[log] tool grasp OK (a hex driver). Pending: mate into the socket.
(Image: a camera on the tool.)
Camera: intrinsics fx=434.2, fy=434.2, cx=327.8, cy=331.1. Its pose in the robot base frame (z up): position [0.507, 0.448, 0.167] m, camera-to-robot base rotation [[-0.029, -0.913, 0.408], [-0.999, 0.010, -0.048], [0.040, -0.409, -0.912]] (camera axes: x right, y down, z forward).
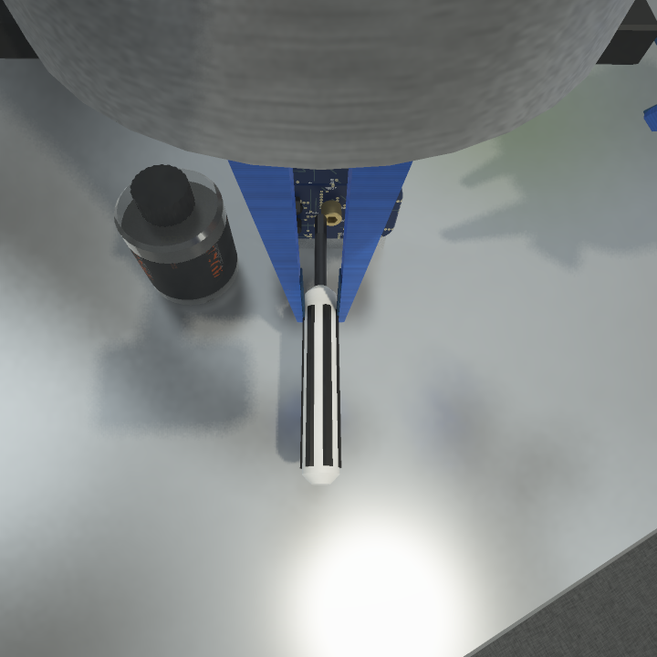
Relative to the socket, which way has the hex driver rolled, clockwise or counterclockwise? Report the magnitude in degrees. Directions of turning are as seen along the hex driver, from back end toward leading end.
Can't tell exactly from this view: somewhere between 19° clockwise and 13° counterclockwise. I'd look again from closer, or from another side.
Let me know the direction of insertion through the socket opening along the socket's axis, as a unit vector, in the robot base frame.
[1.00, 0.00, 0.00]
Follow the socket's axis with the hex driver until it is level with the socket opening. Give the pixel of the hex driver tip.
[320, 213]
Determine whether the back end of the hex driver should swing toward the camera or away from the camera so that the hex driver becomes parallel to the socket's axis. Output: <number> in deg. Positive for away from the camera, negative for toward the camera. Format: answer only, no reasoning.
0
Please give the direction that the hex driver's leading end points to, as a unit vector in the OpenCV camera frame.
[-0.01, -0.91, 0.41]
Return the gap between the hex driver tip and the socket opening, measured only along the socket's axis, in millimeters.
1.8 mm
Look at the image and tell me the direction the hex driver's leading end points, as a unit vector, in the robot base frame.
[1.00, -0.02, 0.00]
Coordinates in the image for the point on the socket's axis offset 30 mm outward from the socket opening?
[334, 279]
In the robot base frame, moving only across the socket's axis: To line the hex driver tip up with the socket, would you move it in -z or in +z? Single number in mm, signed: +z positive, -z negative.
-4.2
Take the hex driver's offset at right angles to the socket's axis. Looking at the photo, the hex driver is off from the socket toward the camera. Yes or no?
Yes
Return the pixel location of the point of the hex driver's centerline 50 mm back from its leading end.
[320, 323]
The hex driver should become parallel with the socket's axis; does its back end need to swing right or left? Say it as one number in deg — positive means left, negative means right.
-1
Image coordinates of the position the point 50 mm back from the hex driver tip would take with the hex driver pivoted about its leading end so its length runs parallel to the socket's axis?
[323, 323]
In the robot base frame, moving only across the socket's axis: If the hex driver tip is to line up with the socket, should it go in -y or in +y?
-y
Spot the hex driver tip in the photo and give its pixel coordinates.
[320, 216]
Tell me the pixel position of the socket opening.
[331, 219]
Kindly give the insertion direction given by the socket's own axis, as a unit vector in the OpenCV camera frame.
[-0.03, -0.91, 0.41]
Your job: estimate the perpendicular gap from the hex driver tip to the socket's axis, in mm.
6.5 mm
